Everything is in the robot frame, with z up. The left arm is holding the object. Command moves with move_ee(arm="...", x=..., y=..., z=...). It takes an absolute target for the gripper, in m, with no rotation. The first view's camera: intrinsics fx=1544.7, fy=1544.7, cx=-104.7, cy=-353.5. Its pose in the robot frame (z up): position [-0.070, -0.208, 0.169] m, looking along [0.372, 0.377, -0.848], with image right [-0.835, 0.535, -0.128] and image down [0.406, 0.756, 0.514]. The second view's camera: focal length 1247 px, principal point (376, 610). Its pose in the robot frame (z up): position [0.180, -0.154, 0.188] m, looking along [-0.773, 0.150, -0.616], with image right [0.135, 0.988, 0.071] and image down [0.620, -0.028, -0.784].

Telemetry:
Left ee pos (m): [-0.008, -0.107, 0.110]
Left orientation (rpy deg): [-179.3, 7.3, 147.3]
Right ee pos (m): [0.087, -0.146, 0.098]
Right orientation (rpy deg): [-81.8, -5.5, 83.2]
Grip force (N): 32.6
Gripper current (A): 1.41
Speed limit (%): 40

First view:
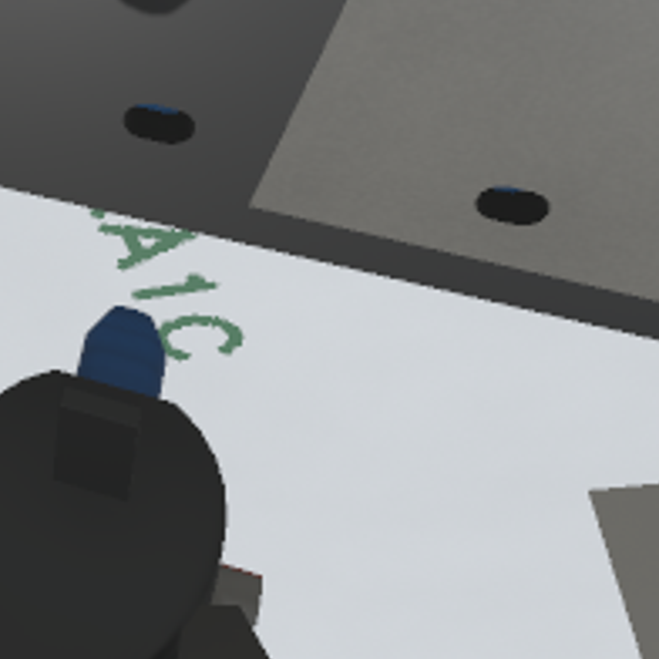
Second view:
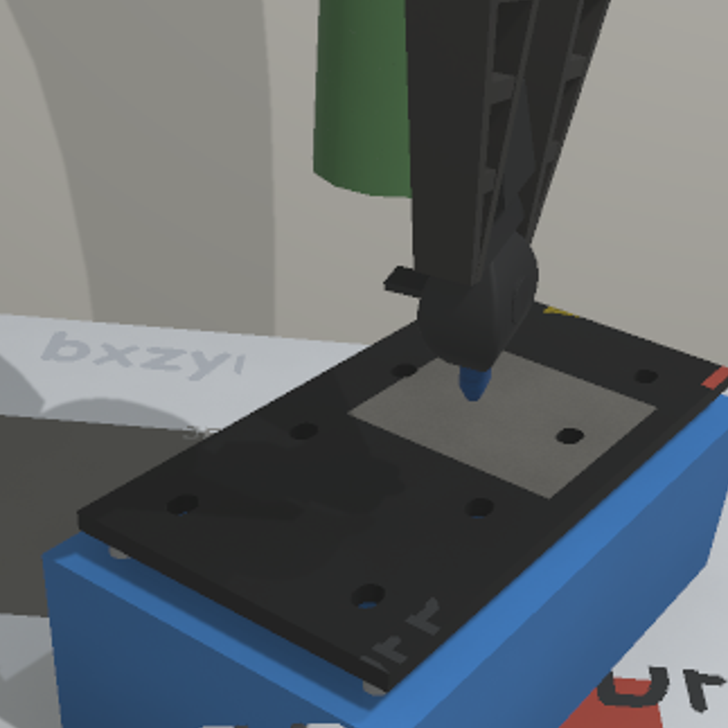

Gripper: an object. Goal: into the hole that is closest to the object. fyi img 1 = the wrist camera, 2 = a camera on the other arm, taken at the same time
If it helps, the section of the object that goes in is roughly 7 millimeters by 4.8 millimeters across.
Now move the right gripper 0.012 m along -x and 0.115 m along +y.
move_ee(arm="right", x=0.075, y=-0.031, z=0.098)

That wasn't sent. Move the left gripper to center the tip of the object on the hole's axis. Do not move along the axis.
move_ee(arm="left", x=-0.009, y=-0.103, z=0.110)
